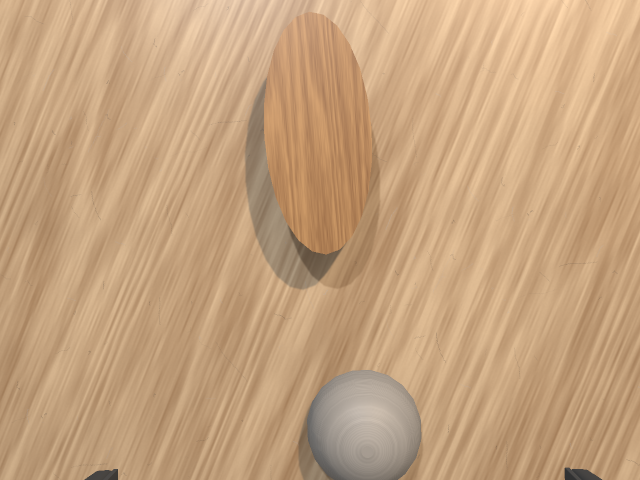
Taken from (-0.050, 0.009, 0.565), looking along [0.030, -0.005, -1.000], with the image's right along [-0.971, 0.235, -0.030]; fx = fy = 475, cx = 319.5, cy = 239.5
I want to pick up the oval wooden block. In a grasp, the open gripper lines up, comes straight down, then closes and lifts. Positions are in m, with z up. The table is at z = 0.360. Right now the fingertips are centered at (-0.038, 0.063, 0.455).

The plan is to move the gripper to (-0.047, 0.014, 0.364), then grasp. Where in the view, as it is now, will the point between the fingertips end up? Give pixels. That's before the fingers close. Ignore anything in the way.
(329, 250)

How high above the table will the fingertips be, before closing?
0.004 m

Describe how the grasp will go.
It slips out as the fingers close.

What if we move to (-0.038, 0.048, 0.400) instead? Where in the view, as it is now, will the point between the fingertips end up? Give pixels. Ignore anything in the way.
(326, 355)

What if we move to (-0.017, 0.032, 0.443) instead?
(232, 353)
